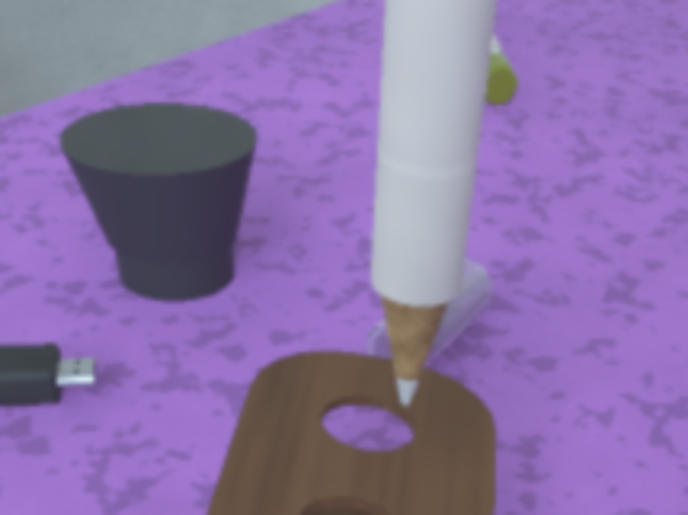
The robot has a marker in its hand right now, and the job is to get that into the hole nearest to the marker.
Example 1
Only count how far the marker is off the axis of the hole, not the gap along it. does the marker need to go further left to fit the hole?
yes
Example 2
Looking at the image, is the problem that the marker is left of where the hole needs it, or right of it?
It's right of it.
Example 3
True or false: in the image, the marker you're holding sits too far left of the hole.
False
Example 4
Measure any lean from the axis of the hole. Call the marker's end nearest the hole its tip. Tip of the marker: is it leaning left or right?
Right.
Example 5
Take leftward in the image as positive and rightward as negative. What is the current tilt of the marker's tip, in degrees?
-5°
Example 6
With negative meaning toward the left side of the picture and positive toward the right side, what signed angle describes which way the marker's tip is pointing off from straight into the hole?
+5°
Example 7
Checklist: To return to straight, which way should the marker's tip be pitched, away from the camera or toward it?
The tip should be pitched 3° toward the camera.
